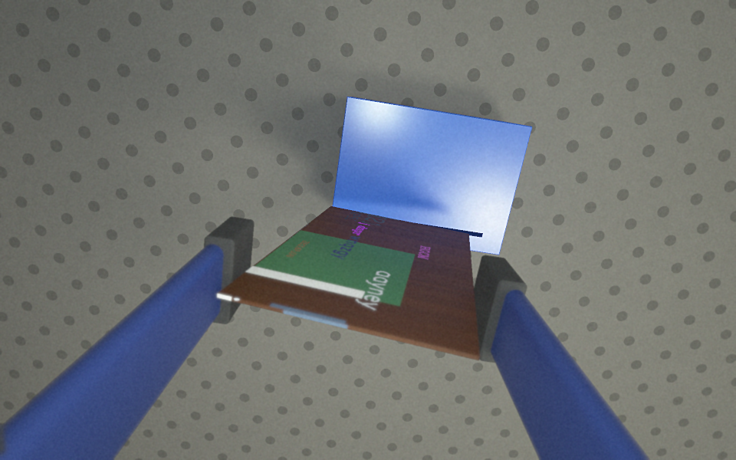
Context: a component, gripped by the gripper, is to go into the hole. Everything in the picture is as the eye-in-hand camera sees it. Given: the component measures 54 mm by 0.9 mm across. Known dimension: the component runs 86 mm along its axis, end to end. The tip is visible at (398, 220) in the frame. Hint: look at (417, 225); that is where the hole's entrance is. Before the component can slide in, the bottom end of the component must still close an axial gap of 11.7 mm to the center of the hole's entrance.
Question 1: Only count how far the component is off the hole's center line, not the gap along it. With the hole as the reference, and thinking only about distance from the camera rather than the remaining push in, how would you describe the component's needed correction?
Further from the camera

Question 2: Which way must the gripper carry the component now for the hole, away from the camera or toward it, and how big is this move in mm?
Away from the camera, 7.4 mm.

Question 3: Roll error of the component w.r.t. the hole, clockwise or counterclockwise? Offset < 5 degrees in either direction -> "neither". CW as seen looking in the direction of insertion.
neither

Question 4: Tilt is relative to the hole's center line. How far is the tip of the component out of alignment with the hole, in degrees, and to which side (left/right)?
10 degrees, right

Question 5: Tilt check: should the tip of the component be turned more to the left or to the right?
left

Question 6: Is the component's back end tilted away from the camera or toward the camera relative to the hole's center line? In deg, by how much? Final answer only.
Toward, 4 degrees

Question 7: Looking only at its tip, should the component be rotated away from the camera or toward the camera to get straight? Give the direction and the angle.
Toward the camera, 4°

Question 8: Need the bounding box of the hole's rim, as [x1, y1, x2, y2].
[352, 213, 481, 237]

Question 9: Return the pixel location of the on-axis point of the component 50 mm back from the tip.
(374, 264)

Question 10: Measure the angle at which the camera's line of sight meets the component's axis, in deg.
16 degrees

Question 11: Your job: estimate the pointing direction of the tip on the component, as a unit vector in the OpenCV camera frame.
[0.19, -0.27, 0.94]

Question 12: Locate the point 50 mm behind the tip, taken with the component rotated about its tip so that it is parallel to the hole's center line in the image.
(407, 269)
